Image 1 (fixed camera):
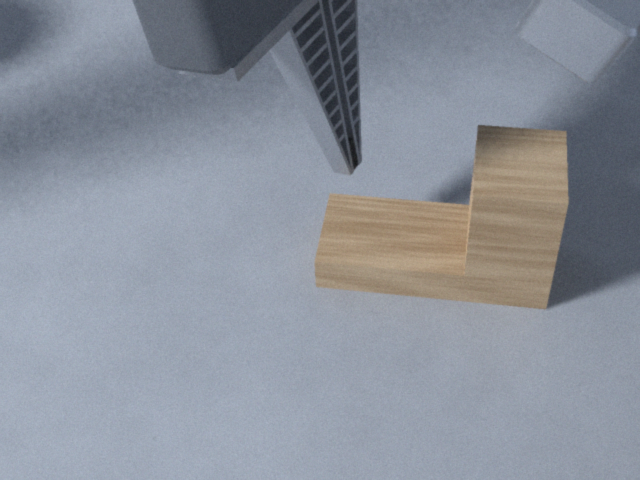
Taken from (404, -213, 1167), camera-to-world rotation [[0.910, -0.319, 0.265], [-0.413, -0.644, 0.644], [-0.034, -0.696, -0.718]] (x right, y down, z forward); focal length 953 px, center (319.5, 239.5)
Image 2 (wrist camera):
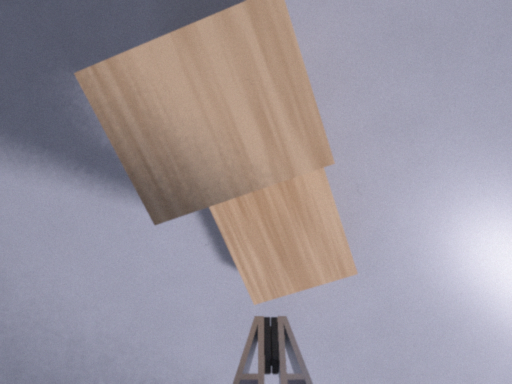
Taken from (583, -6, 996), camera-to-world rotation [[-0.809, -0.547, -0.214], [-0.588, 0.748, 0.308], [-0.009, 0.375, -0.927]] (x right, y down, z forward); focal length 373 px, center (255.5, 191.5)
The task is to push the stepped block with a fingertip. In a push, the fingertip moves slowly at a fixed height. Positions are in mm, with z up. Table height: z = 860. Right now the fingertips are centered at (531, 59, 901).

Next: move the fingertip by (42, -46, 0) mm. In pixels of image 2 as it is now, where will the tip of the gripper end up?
(246, 134)

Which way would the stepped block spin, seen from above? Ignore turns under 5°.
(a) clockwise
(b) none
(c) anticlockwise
b
